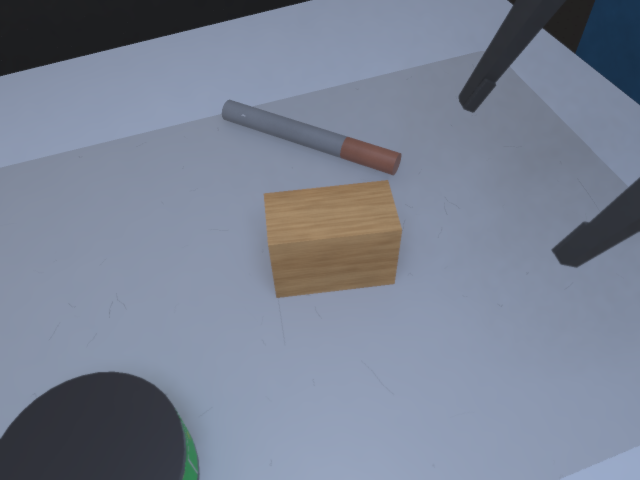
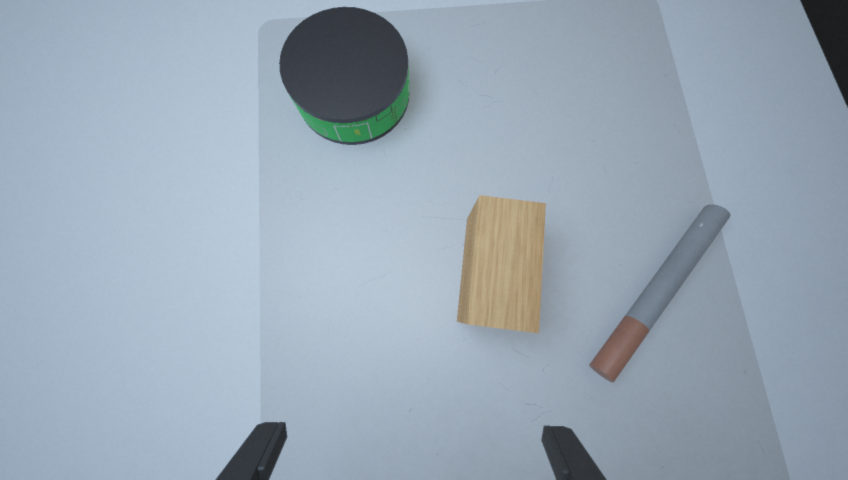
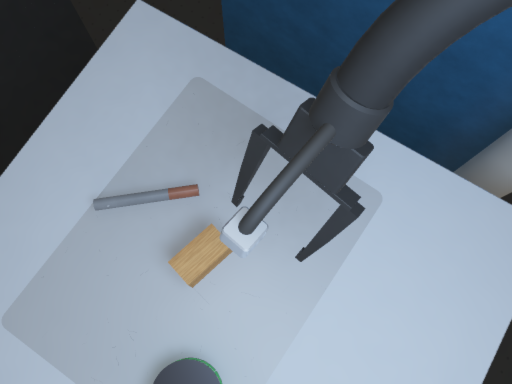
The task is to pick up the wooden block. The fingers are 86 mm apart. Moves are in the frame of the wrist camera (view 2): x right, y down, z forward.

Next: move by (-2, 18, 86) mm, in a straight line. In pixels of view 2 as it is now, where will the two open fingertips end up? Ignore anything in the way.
(342, 378) and (489, 381)

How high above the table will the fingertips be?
22 mm

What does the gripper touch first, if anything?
Nothing

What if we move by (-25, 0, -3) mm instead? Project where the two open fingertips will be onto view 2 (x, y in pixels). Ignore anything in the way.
(205, 434) and (468, 437)

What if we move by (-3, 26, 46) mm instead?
(319, 431) and (502, 433)

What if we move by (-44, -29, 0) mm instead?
(156, 343) and (412, 347)
